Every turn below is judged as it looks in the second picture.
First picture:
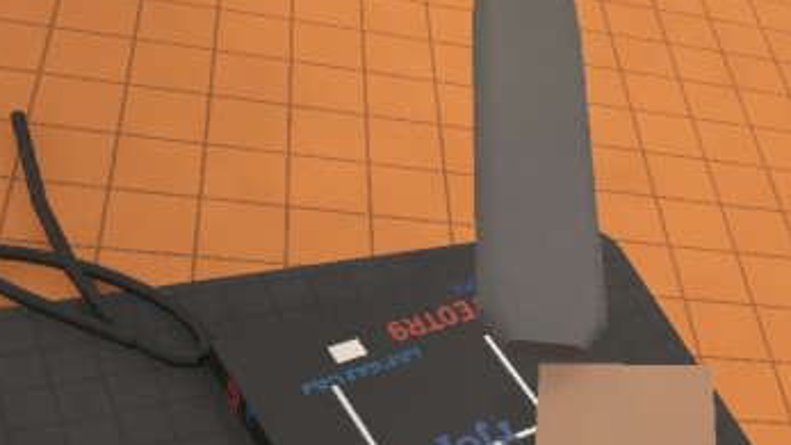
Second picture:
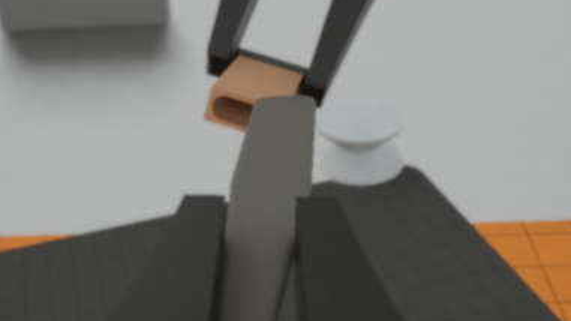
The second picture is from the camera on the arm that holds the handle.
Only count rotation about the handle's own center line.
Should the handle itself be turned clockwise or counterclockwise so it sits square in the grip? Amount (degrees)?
4° clockwise
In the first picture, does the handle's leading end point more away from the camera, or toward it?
Toward
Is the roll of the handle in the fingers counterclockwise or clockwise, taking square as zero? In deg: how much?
4° counterclockwise
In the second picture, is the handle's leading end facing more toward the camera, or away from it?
Away
